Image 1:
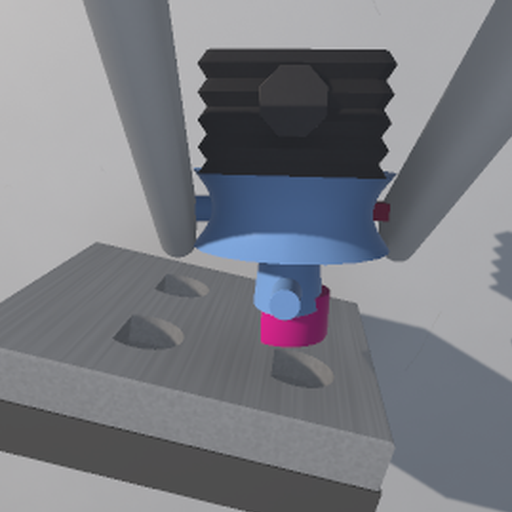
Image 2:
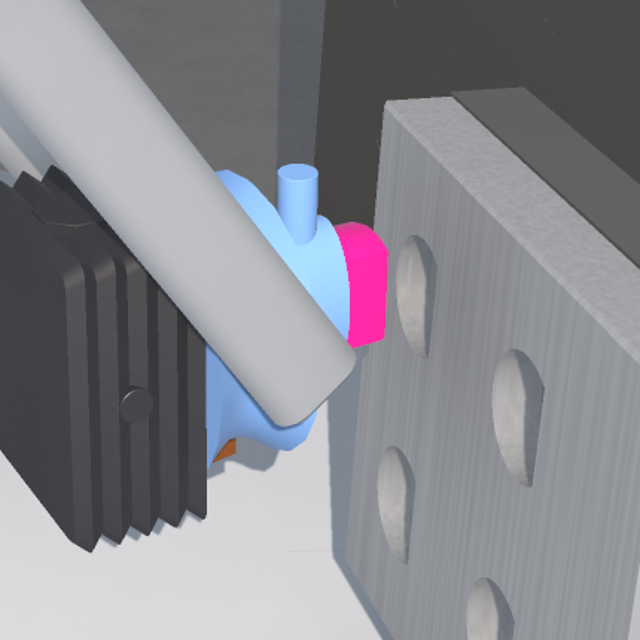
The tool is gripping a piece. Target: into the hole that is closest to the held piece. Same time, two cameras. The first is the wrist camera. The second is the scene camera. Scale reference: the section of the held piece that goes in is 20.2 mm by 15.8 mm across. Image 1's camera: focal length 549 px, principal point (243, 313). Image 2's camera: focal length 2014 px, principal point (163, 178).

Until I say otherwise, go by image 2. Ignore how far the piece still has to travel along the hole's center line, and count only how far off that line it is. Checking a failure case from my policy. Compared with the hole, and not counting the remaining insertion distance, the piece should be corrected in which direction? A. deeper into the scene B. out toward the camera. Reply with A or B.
A
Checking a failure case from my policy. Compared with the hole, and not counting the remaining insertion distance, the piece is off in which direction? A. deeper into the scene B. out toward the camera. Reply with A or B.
B
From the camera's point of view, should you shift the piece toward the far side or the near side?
The far side
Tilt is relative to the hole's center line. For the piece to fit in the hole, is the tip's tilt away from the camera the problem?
Yes
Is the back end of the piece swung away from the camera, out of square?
No
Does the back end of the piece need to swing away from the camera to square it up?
Yes
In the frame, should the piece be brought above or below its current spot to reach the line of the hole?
Below
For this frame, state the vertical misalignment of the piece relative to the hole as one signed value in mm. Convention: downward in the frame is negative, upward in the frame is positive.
+3.5 mm
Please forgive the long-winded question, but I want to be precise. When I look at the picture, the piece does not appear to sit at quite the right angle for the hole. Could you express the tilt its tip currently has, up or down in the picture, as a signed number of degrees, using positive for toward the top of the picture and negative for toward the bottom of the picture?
+8.1°
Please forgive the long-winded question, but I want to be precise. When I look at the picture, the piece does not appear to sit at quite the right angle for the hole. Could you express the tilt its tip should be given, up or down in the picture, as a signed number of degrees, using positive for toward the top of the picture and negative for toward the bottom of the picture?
-8.1°
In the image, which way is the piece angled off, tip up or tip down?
Tip up
